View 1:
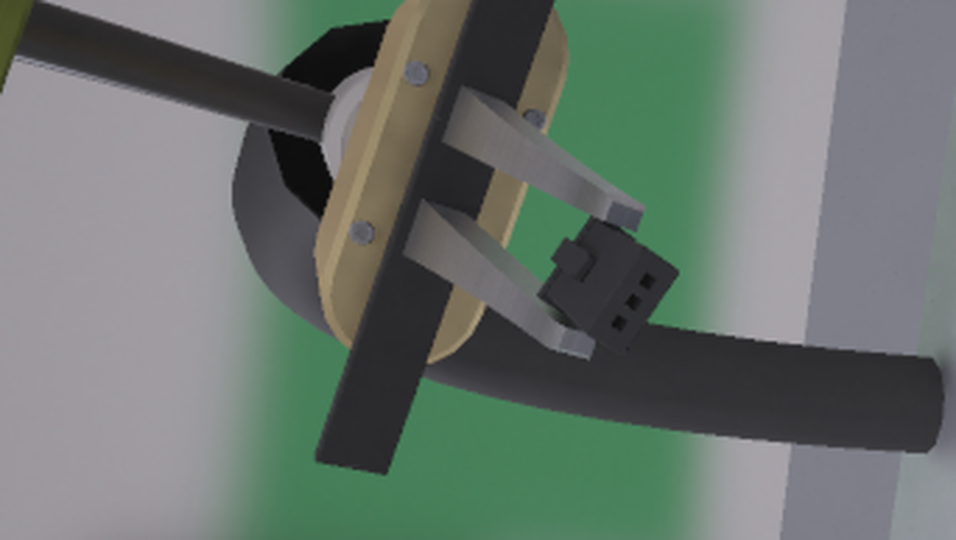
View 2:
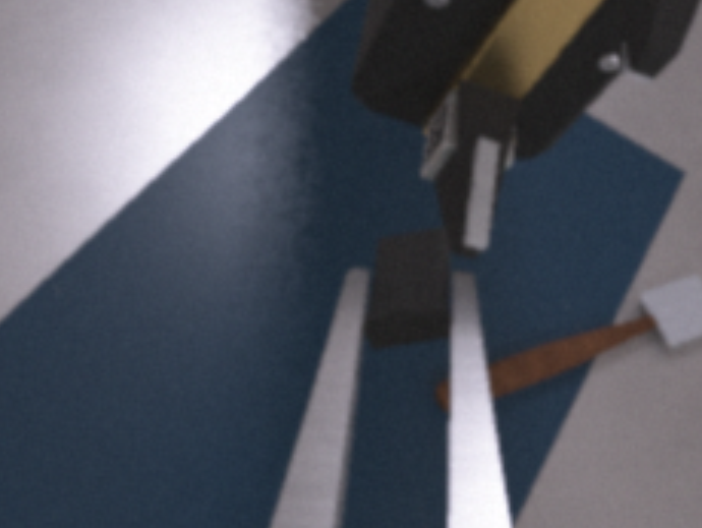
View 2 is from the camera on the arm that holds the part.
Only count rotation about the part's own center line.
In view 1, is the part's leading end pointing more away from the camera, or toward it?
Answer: Toward

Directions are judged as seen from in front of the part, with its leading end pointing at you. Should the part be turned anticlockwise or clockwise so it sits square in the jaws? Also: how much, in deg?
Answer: 14.8° anticlockwise

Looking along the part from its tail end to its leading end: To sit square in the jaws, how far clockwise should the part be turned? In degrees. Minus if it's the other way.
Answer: 14.8

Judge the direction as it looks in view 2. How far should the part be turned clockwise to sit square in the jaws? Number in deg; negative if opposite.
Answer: 14.8

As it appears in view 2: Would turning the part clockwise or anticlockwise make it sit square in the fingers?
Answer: Clockwise
